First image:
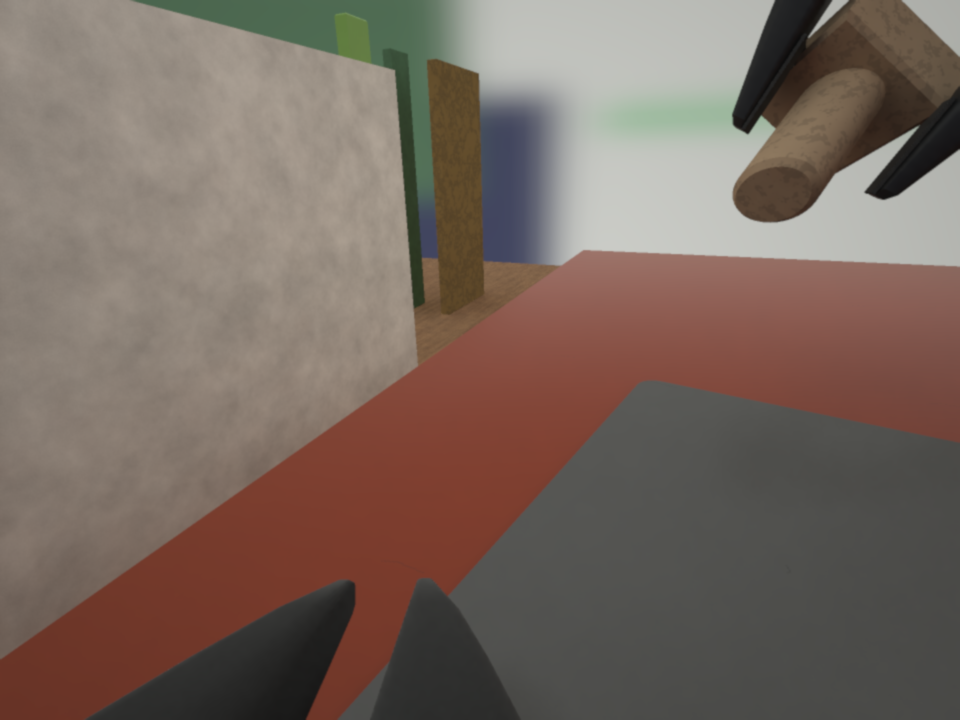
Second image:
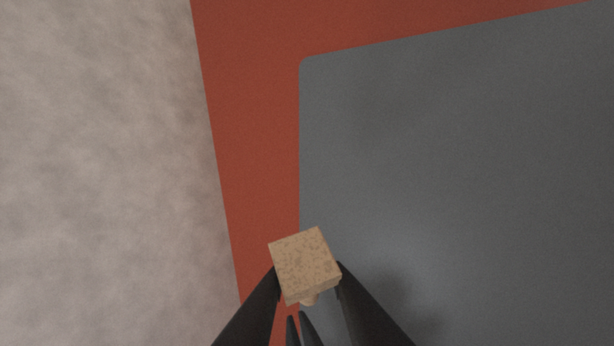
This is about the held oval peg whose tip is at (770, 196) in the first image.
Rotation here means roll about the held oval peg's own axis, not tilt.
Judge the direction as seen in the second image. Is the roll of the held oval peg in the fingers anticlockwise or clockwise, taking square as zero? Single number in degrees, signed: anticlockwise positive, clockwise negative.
19
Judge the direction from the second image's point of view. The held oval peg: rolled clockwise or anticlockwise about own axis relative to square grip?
Anticlockwise
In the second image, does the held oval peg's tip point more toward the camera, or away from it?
Away
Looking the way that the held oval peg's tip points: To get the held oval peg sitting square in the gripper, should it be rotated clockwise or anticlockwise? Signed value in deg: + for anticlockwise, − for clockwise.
-19
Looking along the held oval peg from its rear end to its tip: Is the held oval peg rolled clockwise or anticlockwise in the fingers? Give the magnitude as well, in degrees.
19° anticlockwise
